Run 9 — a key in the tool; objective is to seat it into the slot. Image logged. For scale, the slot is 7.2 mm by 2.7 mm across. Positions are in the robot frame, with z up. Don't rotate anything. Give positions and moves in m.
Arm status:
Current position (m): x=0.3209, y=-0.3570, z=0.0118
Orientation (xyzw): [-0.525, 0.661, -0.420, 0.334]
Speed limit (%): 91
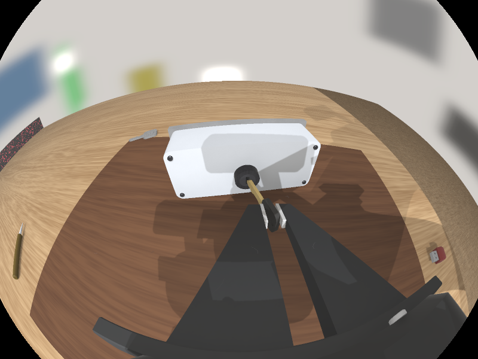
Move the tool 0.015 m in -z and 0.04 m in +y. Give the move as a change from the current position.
x=0.0000, y=0.0400, z=-0.0150
